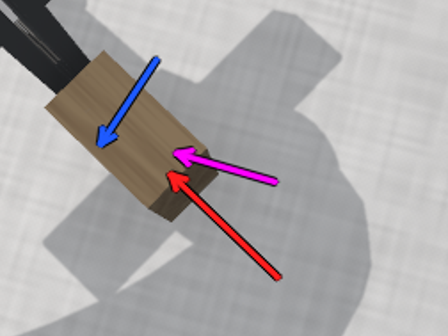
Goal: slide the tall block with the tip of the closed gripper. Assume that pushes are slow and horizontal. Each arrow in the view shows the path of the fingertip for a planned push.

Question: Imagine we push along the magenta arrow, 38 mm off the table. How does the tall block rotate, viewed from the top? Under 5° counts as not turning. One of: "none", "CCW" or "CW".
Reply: none
